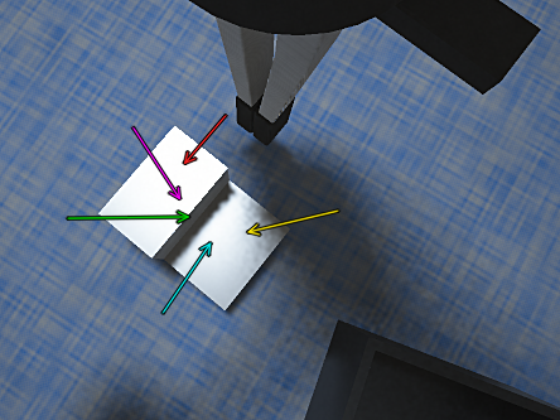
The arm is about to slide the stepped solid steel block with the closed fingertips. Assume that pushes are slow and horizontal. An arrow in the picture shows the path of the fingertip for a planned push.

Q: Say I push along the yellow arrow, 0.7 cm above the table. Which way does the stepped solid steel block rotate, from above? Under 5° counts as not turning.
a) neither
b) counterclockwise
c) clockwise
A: c
